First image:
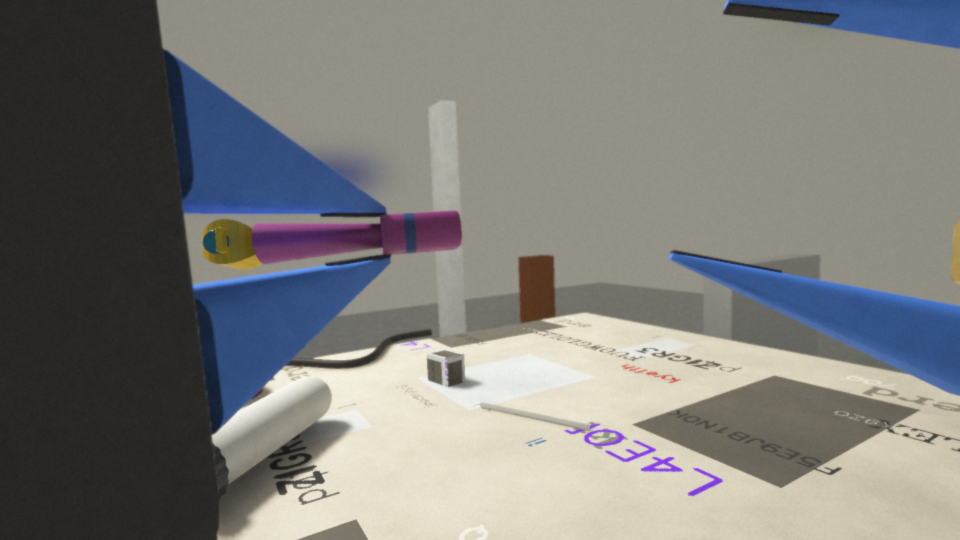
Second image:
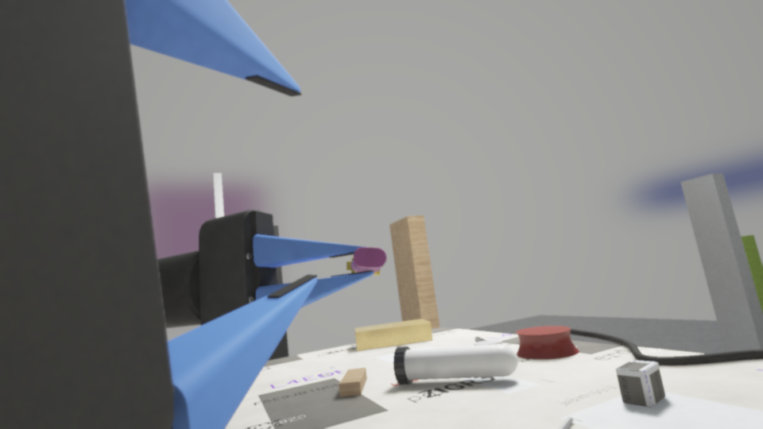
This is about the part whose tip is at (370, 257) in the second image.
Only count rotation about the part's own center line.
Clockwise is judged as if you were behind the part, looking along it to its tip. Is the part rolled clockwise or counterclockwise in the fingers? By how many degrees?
8 degrees counterclockwise
